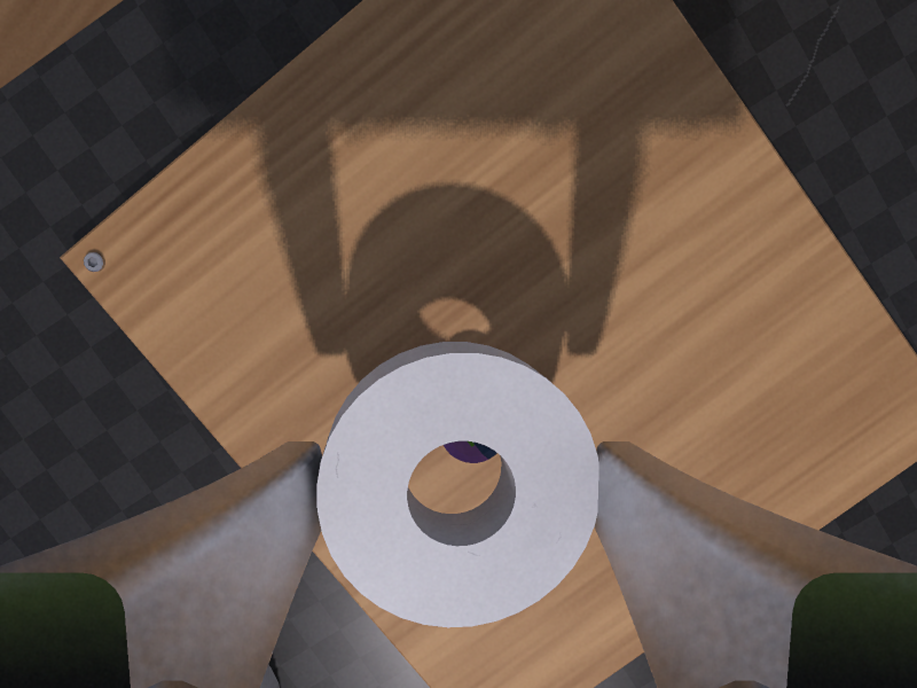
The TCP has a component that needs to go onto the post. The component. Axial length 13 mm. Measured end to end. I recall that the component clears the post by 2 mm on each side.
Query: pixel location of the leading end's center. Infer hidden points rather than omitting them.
(453, 467)
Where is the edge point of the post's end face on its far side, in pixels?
(474, 456)
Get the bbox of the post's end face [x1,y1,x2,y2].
[450, 410, 497, 456]
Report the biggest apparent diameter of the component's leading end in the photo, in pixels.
254 px
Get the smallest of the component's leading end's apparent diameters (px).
242 px
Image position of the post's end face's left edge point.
(450, 434)
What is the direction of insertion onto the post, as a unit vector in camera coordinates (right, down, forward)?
[0.00, -0.15, 0.99]
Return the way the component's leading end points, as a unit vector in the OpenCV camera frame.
[-0.11, -0.14, 0.98]
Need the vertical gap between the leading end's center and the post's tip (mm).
10 mm
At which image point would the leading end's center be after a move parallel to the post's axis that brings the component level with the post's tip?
(453, 450)
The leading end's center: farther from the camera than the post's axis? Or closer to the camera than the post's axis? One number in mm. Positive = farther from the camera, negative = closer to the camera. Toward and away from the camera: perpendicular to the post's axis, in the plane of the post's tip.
3
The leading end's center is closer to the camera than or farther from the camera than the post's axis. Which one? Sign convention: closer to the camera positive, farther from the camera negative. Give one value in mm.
-3
